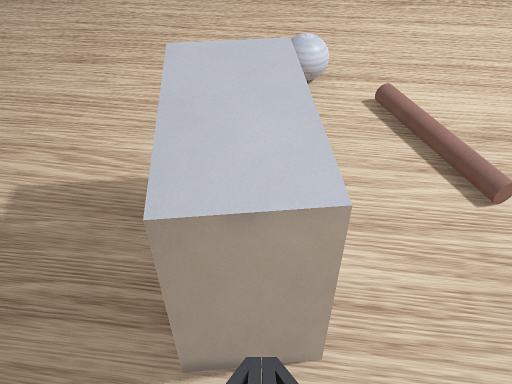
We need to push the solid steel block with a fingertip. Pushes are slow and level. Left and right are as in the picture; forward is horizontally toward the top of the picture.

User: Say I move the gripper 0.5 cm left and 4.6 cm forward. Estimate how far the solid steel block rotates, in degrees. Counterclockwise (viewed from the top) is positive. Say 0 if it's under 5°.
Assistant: 0

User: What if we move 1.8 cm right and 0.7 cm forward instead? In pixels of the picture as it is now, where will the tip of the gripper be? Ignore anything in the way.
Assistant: (320, 359)
